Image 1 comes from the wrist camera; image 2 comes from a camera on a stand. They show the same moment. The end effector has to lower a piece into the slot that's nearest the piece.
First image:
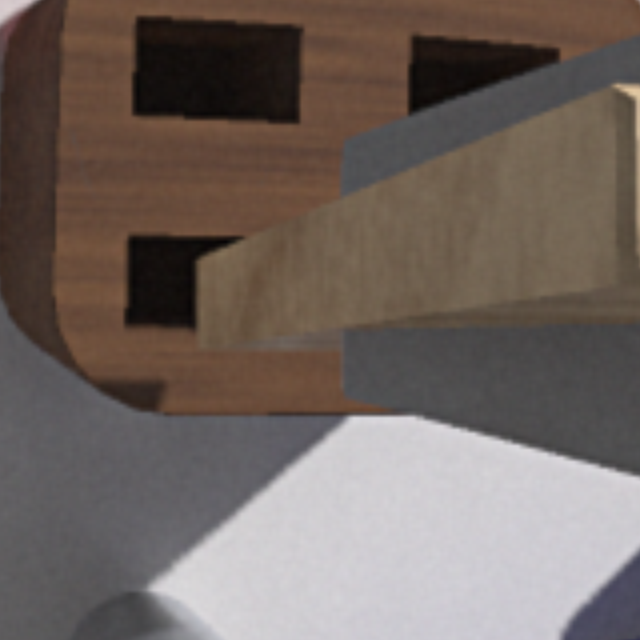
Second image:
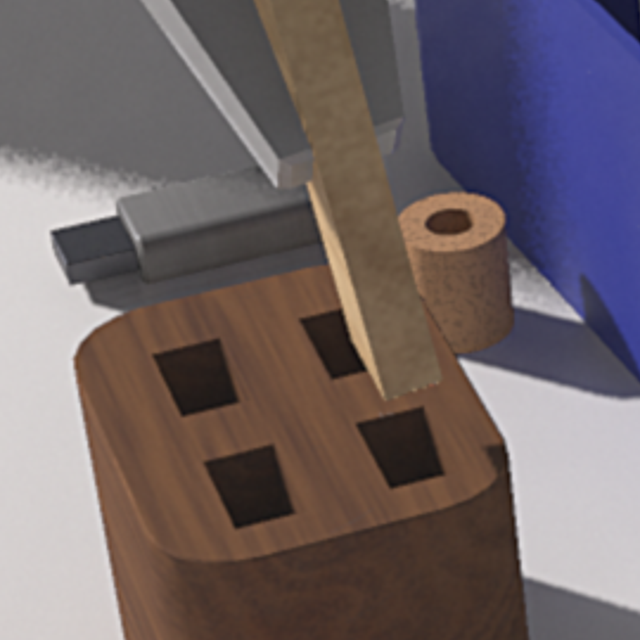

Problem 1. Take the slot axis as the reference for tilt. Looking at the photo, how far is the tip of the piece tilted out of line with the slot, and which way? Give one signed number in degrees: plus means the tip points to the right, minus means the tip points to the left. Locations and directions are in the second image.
7°
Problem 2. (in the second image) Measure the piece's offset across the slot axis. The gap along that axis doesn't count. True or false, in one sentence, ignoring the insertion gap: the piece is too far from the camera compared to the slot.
True, it is too far from the camera.
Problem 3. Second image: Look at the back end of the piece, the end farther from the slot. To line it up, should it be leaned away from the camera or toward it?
Away
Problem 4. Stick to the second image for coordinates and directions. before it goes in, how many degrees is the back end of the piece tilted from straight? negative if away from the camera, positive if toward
+4°
